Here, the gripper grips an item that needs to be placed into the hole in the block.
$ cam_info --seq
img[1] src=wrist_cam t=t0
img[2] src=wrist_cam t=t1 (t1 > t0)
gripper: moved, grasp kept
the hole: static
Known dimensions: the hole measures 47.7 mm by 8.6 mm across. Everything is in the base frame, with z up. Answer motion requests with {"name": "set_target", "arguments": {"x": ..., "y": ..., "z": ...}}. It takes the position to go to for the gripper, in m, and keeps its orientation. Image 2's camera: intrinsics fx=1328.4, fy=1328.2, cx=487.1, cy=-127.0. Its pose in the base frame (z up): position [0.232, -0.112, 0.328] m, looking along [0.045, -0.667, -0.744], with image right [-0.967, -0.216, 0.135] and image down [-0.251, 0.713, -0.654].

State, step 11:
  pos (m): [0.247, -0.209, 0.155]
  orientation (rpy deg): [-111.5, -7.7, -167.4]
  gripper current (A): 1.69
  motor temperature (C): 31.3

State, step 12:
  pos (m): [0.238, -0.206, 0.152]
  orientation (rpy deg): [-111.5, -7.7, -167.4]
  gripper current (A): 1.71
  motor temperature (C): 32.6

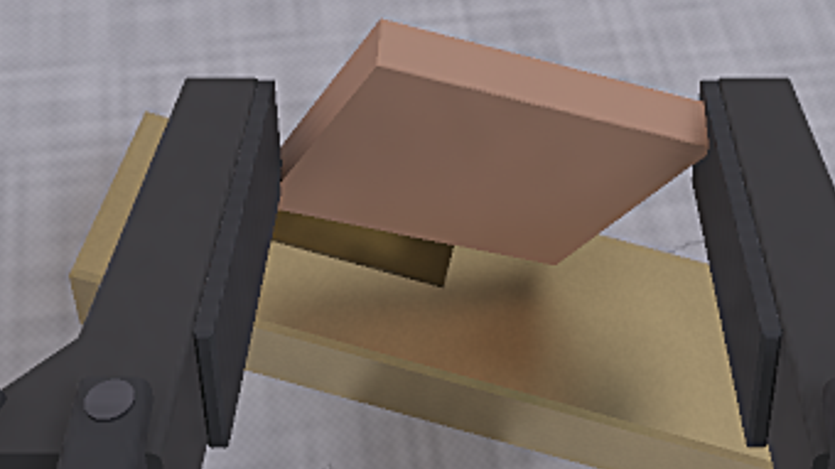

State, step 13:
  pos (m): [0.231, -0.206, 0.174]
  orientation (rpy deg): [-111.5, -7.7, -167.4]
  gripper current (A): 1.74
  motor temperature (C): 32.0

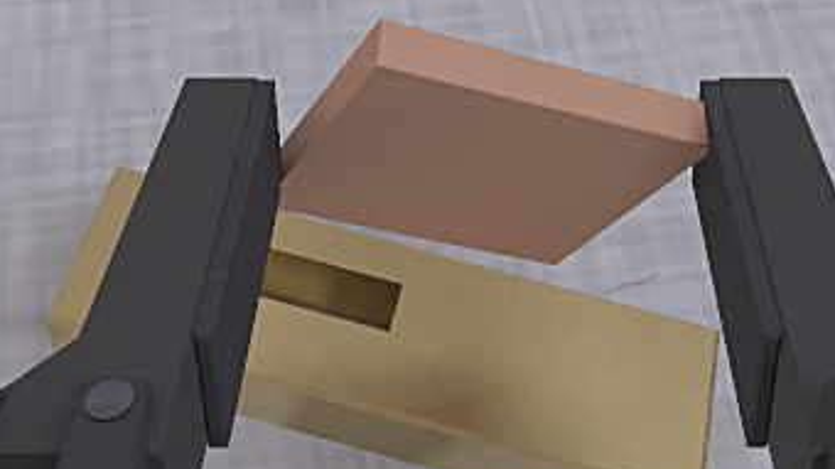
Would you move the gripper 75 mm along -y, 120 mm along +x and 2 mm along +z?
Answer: {"name": "set_target", "arguments": {"x": 0.351, "y": -0.281, "z": 0.176}}

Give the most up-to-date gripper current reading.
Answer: 1.74 A

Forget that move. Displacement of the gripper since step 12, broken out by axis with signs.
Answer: [-0.007, 0.000, 0.022]
